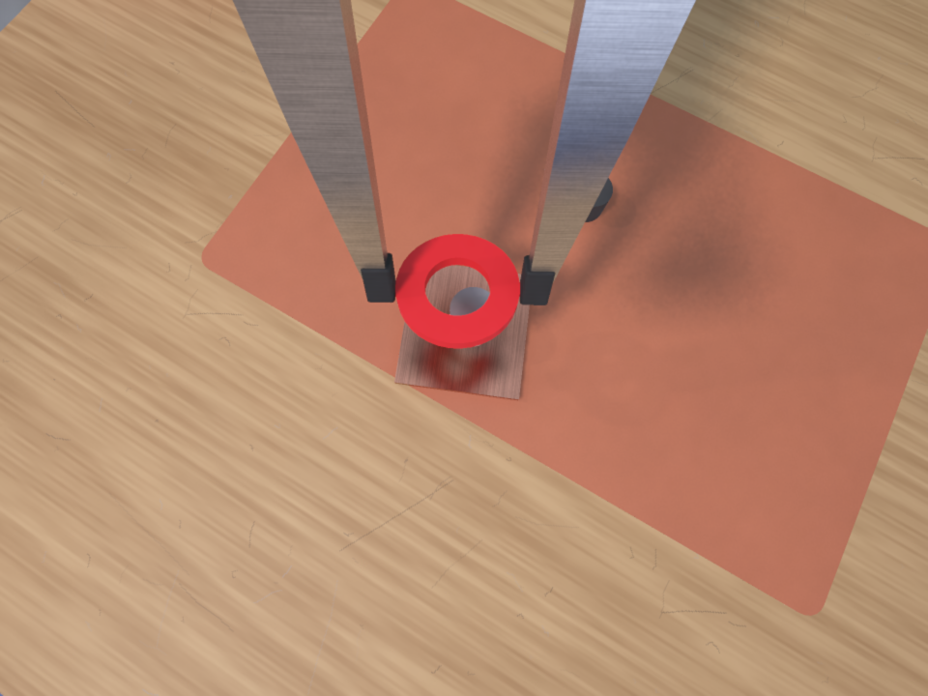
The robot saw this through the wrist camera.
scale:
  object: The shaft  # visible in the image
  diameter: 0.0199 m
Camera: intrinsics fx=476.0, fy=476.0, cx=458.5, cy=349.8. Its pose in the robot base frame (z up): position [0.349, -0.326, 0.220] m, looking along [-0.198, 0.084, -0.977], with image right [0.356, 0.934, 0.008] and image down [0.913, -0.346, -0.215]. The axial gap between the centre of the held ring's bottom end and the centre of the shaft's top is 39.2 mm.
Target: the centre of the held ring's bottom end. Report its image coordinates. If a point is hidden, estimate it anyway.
(457, 292)
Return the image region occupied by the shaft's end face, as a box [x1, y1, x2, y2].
[449, 286, 497, 332]
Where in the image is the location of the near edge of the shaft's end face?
(471, 332)
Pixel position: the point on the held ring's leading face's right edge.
(518, 296)
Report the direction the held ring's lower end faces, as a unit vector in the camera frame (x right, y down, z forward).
[0.00, 0.38, 0.93]
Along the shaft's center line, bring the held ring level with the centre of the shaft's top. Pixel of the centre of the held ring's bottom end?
(457, 324)
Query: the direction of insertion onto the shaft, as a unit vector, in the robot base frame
[0.00, 0.00, -1.00]
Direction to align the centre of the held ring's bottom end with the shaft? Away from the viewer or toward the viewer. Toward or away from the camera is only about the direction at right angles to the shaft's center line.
away
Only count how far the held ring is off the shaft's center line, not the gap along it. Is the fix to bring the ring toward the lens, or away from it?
Away from the lens, 6.8 mm.
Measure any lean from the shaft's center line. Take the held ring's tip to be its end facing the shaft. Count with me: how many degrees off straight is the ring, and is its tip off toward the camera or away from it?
9.6 degrees, toward the camera.
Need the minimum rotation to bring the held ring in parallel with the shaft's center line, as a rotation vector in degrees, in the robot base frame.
[3, 9, 0]
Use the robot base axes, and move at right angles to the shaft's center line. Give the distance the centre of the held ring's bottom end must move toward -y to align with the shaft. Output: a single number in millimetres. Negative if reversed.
-8.6
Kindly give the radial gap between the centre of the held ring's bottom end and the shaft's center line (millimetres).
9.3
